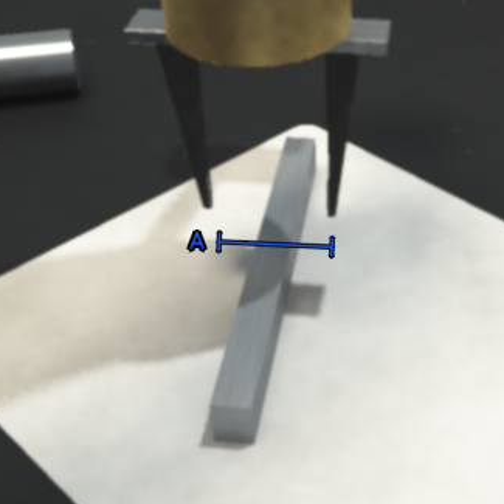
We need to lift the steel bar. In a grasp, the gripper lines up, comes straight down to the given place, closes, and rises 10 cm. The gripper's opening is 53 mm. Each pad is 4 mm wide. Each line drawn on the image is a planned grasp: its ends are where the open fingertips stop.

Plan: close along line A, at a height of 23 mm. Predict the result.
The fingers miss it, and close on air.
